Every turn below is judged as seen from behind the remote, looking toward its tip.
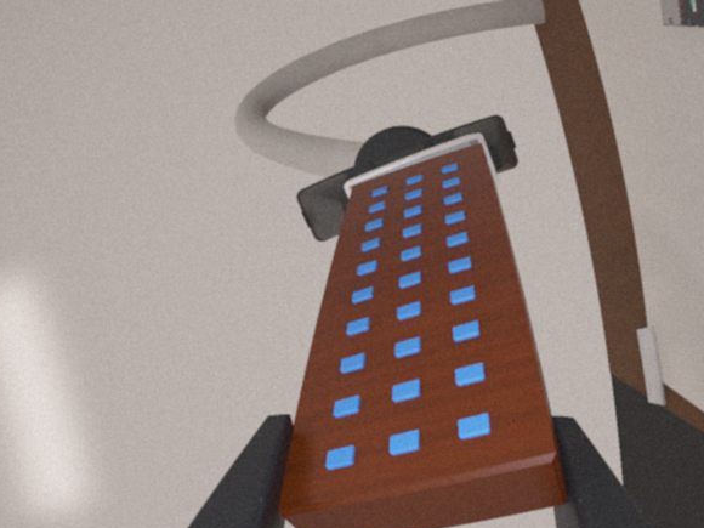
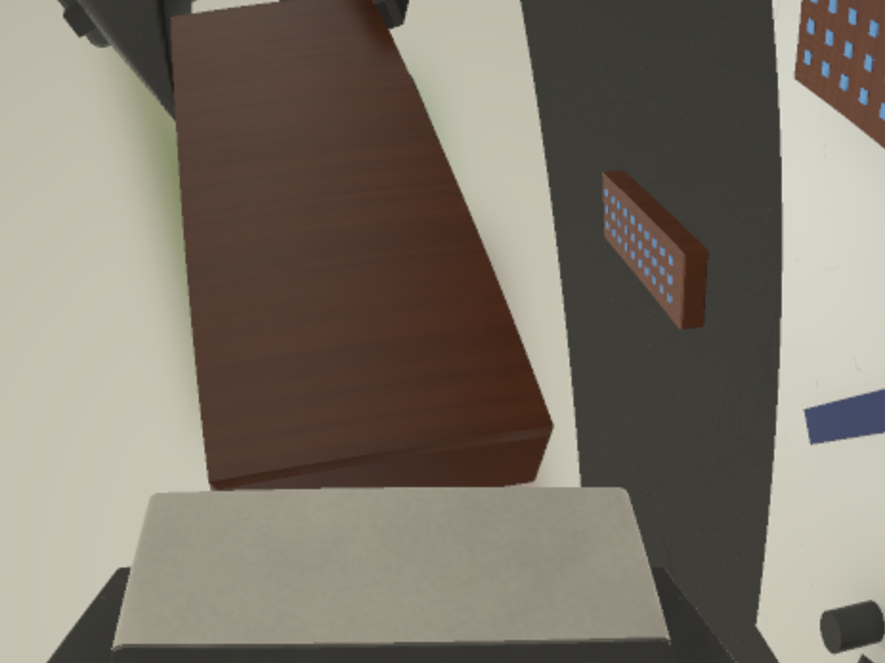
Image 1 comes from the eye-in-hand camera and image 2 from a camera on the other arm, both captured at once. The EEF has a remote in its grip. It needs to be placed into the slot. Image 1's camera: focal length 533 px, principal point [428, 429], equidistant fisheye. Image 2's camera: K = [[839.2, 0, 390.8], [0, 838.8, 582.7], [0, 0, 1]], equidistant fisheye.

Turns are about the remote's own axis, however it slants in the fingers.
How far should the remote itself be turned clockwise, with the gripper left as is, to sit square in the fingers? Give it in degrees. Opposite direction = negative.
21
